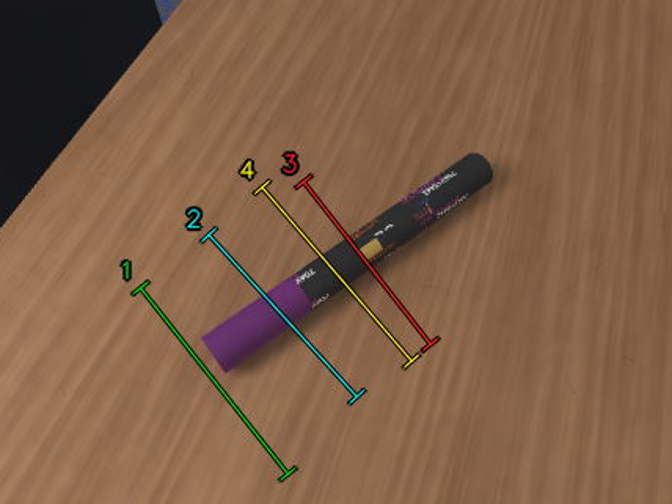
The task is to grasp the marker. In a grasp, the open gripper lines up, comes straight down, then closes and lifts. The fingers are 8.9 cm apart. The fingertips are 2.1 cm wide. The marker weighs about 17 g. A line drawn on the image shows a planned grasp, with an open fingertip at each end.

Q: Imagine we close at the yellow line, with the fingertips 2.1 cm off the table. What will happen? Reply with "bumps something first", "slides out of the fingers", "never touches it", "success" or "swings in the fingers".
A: never touches it
